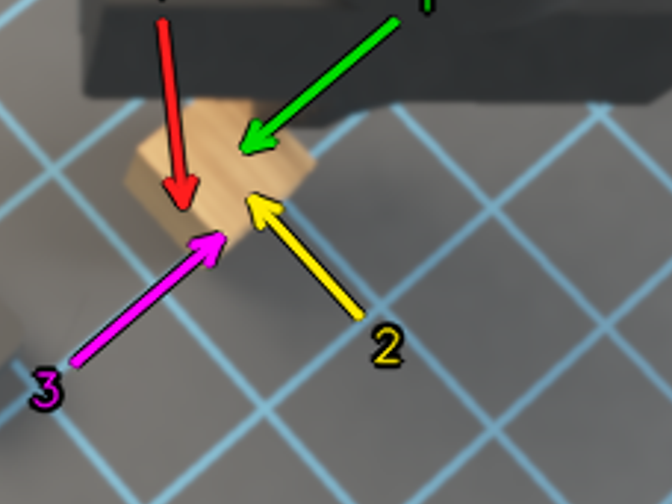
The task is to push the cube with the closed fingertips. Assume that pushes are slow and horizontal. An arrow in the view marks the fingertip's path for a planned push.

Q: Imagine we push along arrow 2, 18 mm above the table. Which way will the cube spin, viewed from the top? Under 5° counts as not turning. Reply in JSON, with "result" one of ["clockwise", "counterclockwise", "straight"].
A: {"result": "straight"}
